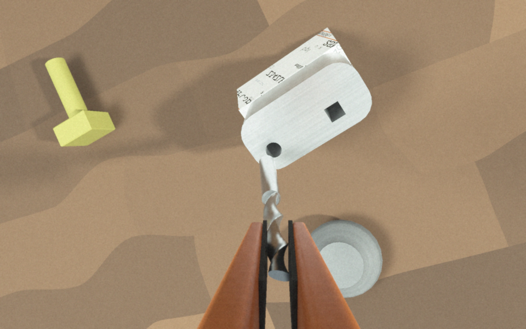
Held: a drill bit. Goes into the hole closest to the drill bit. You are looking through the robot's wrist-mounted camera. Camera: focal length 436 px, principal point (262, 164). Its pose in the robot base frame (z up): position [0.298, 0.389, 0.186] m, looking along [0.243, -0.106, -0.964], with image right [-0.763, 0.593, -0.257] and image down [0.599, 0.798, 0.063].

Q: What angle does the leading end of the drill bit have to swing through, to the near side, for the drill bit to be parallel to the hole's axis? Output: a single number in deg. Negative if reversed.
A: 1
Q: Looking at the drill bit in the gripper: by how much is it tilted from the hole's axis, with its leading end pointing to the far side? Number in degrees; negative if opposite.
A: 1
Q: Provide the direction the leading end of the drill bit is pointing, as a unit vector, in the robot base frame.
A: [0.03, -0.42, -0.91]
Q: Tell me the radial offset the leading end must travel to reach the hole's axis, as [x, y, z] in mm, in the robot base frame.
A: [-3.1, 0.2, 0.1]
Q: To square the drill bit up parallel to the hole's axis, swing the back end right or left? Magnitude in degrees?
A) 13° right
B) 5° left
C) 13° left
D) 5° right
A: B
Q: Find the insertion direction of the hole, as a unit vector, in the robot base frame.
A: [-0.04, -0.37, -0.93]
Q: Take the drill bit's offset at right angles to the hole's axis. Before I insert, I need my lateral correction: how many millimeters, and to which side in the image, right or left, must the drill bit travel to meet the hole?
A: 2.3 mm, right
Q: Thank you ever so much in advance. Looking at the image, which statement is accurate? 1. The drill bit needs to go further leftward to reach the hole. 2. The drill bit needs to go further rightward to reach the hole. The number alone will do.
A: 2
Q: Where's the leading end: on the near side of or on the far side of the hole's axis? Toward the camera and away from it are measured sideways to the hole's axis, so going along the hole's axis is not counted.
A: far side
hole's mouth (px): (273, 150)
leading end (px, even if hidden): (266, 162)
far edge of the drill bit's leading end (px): (266, 167)
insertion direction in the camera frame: [0.05, -0.37, 0.93]
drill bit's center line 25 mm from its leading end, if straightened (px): (263, 187)
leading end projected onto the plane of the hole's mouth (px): (267, 154)
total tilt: 5°
